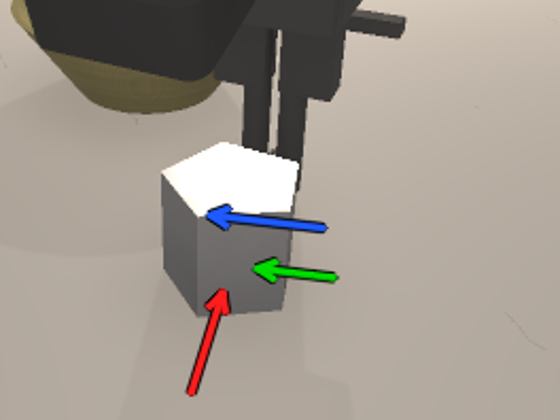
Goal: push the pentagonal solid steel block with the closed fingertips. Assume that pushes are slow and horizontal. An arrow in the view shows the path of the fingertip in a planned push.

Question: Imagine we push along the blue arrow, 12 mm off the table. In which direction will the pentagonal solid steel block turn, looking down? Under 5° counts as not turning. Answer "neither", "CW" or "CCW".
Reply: CCW

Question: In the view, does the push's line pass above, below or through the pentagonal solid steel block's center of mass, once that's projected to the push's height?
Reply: Above it

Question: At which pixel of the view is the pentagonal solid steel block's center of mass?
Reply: (232, 230)

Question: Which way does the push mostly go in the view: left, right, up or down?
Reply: left
